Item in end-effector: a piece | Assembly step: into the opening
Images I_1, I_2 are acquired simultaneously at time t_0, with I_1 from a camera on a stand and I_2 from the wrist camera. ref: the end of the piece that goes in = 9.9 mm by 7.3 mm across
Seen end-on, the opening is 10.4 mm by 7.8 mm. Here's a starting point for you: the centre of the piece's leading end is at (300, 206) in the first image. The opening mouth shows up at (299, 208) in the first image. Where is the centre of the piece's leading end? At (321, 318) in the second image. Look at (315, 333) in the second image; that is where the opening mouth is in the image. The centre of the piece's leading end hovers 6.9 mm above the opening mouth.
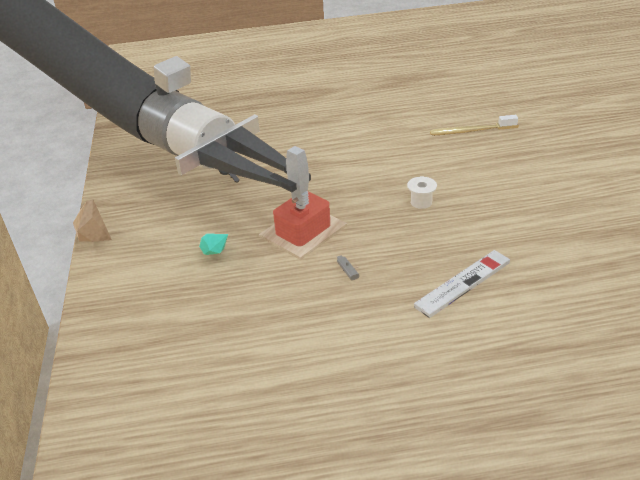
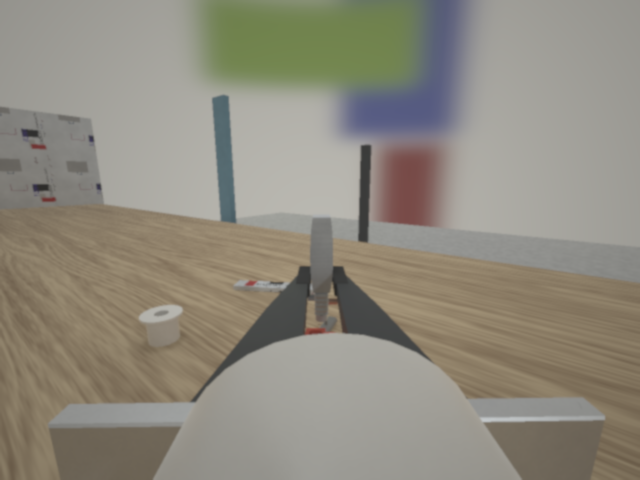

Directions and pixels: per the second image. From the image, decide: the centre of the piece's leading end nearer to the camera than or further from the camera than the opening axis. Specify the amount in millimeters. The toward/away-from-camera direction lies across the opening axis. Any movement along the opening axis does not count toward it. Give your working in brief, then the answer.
The second image: tip at (321, 318), opening at (315, 333)
The first image: tip at (300, 206), opening at (299, 208)
Let g be the gap along the axis, d the offset away from the second image's camera, and s the offset to the right in the second image
s ≈ 3.5 mm
In the second image it looks 9.1 mm out along the axis: 0.87 g + 0.5 d - 0.01 s = 9.1
In the first image it looks 1.6 mm out along the axis: 0.81 g - 0.43 d - 0.4 s = 1.6
Solving: g = 7.0 mm, d = 6.1 mm
=> Further, 6.1 mm

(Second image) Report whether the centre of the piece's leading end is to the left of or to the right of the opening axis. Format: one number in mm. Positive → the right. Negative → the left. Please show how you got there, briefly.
Tip at (321, 318), opening at (315, 333)
Gap along the axis ≈ 6.9 mm
Pushed straight in, it lands at (321, 328)
Its miss has a component of 5.6 px to the right
Scale that way ≈ 1.62 px/mm
Offset = 5.6 / 1.62 = 3.5 mm
=> 3.5
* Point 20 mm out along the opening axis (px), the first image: (297, 191)
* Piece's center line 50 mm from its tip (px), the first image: (296, 163)
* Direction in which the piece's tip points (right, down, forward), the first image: [0.06, 0.78, 0.62]
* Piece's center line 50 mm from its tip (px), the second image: (321, 239)
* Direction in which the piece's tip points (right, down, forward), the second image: [0.00, 0.98, 0.21]
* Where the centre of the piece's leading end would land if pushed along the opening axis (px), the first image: (301, 212)
